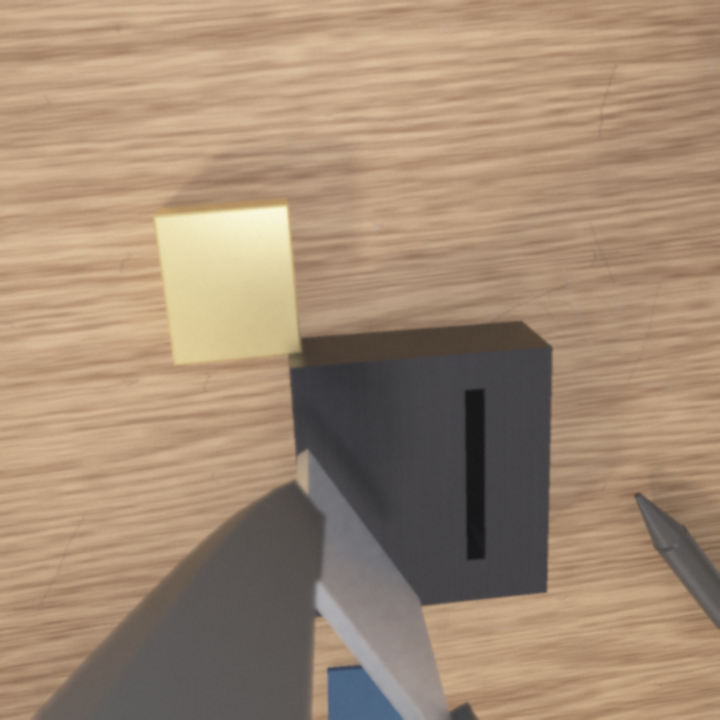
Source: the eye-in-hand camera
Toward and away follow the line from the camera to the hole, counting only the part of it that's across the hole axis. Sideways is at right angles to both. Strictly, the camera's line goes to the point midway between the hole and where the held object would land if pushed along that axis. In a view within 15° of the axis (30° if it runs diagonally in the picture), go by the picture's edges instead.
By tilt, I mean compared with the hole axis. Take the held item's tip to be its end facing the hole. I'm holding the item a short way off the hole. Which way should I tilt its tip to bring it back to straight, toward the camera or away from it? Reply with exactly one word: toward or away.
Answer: toward
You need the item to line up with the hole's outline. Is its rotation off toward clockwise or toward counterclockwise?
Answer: It's off toward counterclockwise.
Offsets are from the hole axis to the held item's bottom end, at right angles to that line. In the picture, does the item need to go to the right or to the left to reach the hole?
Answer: It needs to go to the right.
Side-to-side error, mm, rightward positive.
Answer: -31.7 mm
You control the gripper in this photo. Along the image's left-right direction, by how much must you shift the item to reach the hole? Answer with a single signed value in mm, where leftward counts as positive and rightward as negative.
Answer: -31.7 mm
